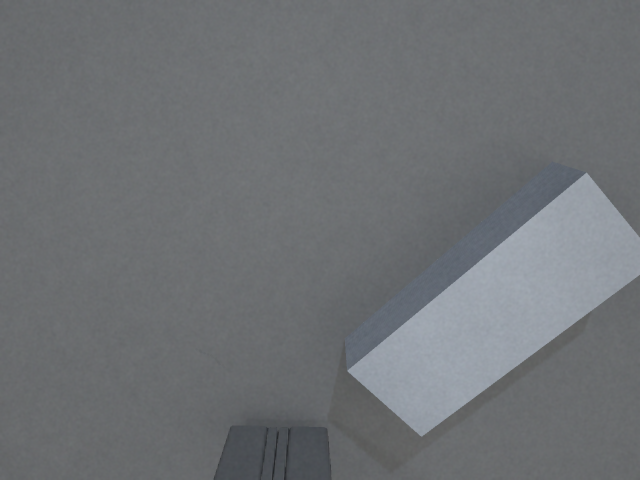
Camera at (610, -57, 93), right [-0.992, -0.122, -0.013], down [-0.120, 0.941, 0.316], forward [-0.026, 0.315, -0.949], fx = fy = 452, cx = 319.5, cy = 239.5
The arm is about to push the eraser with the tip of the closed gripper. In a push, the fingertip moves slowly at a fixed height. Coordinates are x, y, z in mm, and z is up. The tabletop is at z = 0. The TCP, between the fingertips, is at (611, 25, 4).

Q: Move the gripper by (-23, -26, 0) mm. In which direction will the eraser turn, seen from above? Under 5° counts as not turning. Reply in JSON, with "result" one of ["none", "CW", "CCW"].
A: {"result": "none"}
